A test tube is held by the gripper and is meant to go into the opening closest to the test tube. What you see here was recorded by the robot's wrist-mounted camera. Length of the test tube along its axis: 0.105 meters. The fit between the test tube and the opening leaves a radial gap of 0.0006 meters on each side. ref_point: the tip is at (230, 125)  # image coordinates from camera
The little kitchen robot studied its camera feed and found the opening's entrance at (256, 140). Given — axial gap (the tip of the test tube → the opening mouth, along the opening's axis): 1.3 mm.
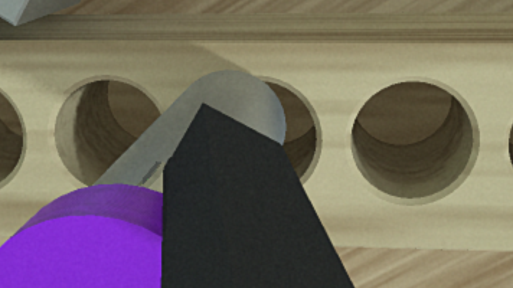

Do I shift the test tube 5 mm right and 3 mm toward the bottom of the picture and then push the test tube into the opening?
Yes. It's already straight, so go ahead.
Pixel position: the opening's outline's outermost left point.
(198, 138)
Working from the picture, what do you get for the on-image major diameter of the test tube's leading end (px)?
101 px
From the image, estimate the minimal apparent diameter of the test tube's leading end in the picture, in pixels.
98 px
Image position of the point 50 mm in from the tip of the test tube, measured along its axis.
(188, 193)
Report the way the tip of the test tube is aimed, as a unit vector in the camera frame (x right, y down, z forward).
[0.15, -0.26, 0.96]
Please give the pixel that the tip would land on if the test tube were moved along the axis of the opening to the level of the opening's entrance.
(230, 123)
